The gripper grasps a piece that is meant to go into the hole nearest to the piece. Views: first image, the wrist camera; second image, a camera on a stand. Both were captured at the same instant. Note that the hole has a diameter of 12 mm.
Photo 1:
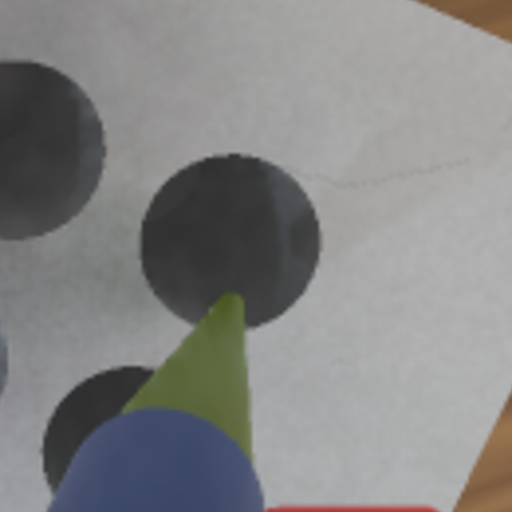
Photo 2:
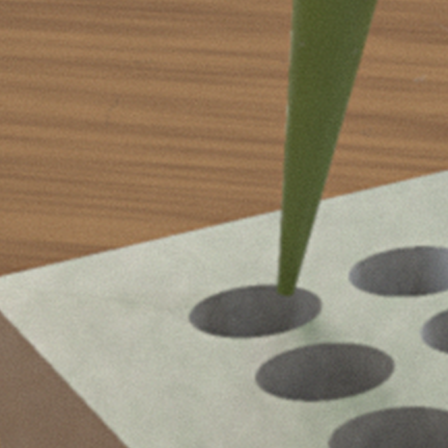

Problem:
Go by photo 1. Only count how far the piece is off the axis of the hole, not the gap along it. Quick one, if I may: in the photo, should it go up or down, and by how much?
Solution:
Up, 4.0 mm
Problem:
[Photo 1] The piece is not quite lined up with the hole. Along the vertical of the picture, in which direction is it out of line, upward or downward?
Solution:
Downward
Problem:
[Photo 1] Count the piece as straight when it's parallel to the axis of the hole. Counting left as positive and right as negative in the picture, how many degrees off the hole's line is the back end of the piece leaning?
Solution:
17.8°
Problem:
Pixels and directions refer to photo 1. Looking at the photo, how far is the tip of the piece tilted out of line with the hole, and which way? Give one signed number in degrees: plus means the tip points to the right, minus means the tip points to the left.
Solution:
17.8°
